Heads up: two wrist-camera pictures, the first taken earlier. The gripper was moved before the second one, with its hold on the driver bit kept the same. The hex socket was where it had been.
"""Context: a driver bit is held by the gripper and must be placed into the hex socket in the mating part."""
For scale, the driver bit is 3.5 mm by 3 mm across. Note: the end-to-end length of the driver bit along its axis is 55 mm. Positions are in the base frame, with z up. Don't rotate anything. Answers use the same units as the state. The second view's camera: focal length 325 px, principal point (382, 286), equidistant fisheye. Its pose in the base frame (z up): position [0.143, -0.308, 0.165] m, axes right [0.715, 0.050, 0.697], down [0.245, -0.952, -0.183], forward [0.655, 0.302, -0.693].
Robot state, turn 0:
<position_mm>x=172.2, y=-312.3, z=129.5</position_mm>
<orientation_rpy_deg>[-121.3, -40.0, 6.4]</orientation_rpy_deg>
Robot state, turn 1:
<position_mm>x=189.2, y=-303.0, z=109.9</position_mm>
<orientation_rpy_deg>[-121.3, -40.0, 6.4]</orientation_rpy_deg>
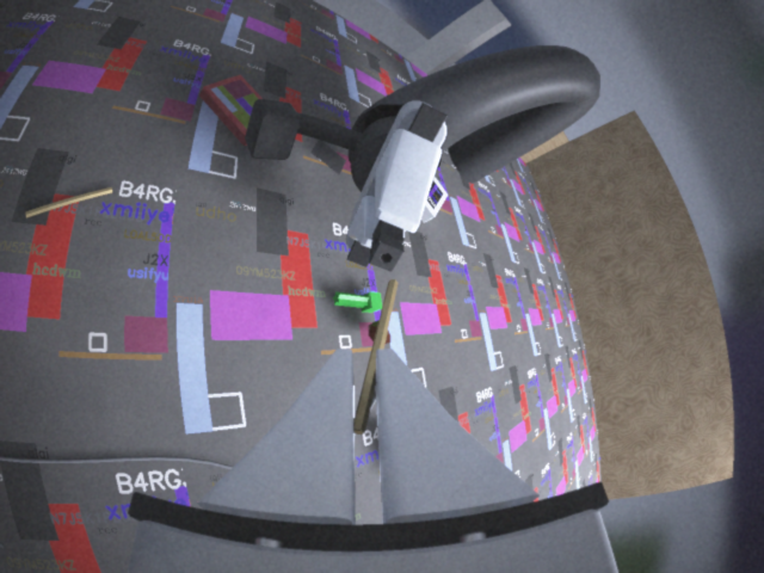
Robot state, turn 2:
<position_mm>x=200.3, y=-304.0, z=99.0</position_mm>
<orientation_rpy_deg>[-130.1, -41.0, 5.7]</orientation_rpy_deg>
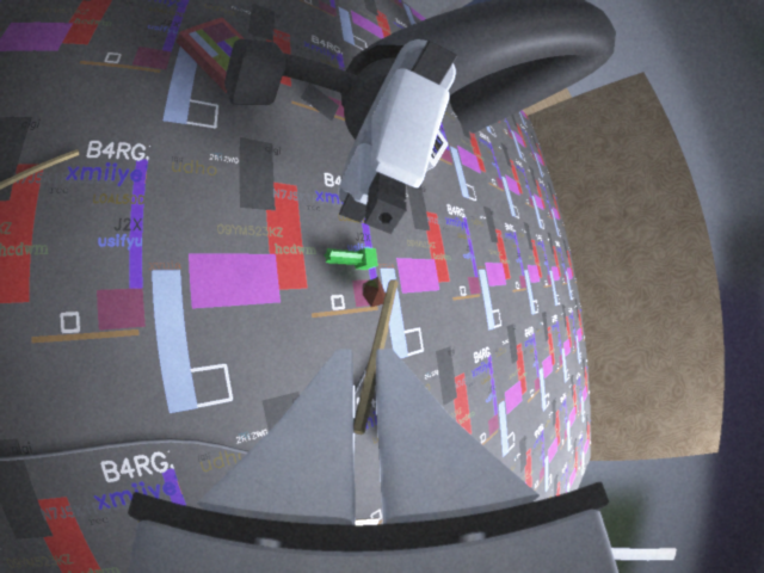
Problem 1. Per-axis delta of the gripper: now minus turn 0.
x=28.1, y=8.3, z=-30.5
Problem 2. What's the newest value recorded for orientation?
[-130.1, -41.0, 5.7]
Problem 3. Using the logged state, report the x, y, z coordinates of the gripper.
x=200.3, y=-304.0, z=99.0
